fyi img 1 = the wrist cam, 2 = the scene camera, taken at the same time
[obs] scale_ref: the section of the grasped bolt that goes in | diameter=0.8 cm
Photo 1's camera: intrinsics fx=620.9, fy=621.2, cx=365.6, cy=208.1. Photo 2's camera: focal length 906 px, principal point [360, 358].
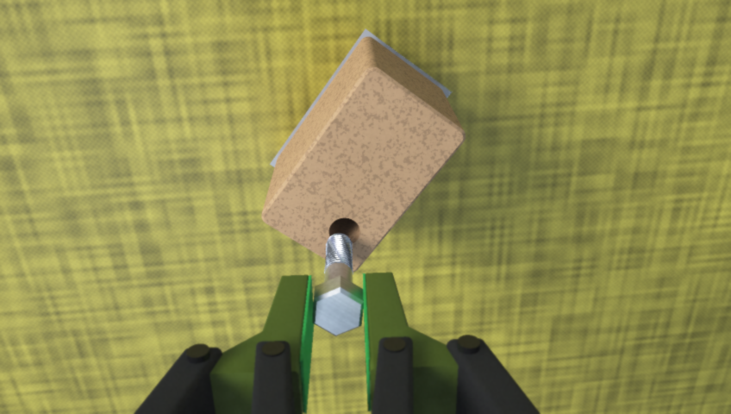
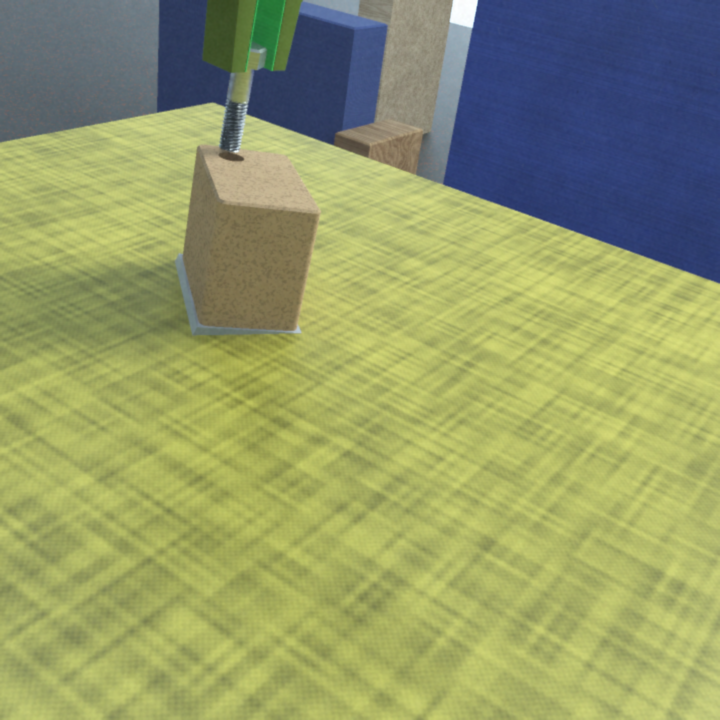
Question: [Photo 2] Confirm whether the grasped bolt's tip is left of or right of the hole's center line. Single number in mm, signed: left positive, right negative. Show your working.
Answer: Tip at [229, 148], hole at [231, 157]
Gap along the axis ≈ 1.7 mm
Pushed straight in, it lands at [228, 153]
Its miss has a component of 3.6 px left
Scale that way ≈ 2.78 px/mm
Offset = 3.6 / 2.78 = 1.3 mm
Answer: 1.3

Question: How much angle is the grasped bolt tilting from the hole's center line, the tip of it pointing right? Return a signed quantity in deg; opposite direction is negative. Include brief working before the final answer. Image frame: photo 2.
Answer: Tip at [229, 148]
20 mm back along its center line: [238, 95]
If it were straight, that would be at [237, 94]
The difference has a component of 1.3 px right
At about 2.87 px/mm, that's 1.3 / 2.87 = 0.5 mm
Its rear end leans asin(0.5 / 20) = 1° that way, so its tip points left
Answer: -1

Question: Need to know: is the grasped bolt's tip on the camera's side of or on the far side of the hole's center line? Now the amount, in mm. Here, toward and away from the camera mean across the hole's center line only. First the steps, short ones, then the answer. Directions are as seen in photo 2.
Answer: Photo 2: tip at [229, 148], hole at [231, 157]
Photo 1: tip at [339, 244], hole at [344, 231]
Let g be the gap along the axis, d the offset away from photo 2's camera, and s the offset to the right in photo 2
s ≈ -1.3 mm
In photo 2 it looks 2.7 mm out along the axis: 0.95 g + 0.3 d = 2.7
In photo 1 it looks -1.6 mm across the axis (right is positive): -0.72 d - 0.69 s = -1.6
Solving: g = 1.7 mm, d = 3.5 mm
Answer: far side, 3.5 mm
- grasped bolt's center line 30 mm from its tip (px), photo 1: [338, 297]
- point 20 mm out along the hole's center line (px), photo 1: [344, 265]
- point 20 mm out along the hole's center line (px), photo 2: [239, 102]
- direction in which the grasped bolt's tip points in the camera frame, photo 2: [-0.24, 0.84, 0.49]
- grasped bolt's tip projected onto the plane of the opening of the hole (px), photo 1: [339, 241]

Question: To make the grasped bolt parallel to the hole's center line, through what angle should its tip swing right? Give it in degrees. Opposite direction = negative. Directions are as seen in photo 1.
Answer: 0
